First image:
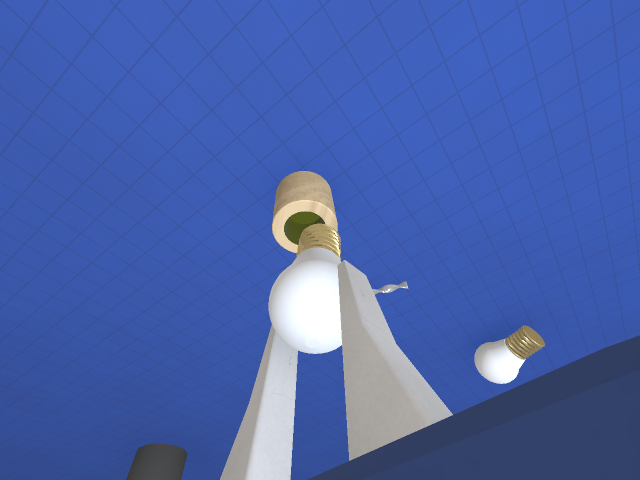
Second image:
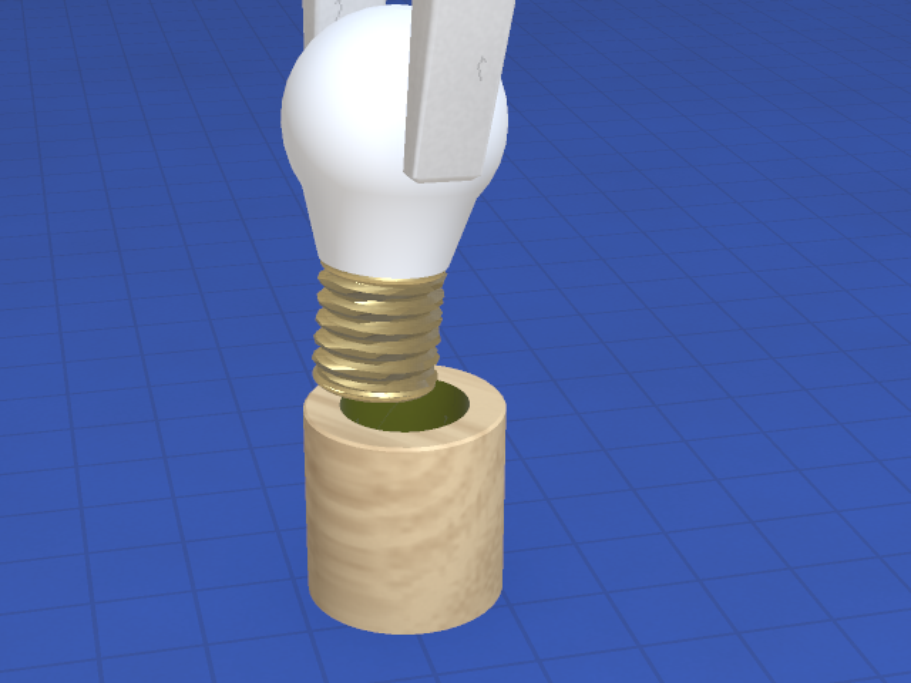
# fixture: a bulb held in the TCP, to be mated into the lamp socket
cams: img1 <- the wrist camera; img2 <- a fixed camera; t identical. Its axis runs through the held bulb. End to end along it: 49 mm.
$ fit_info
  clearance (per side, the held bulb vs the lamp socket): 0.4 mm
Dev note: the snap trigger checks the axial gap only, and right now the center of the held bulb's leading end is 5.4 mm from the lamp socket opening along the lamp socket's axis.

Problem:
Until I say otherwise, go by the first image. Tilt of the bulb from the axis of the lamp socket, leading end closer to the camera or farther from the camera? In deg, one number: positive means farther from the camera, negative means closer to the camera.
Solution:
3
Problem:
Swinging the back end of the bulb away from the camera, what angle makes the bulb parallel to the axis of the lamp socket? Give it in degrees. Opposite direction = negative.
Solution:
3
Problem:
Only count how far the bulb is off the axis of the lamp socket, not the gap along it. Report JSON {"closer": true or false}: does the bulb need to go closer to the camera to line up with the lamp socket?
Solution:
{"closer": true}
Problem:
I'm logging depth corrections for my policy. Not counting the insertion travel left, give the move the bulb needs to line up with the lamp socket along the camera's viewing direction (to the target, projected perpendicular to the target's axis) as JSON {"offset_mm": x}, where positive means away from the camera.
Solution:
{"offset_mm": -2}
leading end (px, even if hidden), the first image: [319, 240]
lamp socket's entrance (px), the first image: [305, 229]
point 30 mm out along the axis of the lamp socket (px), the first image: [306, 280]
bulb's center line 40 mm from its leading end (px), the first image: [314, 316]
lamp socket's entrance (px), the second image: [404, 403]
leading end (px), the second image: [373, 381]
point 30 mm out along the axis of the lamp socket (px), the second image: [403, 193]
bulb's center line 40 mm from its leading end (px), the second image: [397, 83]
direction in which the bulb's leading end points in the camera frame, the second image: [-0.09, 0.94, 0.32]
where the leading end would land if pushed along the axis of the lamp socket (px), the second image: [374, 418]
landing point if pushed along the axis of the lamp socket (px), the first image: [319, 232]
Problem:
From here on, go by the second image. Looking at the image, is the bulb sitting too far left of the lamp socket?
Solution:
Yes
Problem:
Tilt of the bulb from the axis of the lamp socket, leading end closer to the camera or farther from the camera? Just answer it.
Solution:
closer
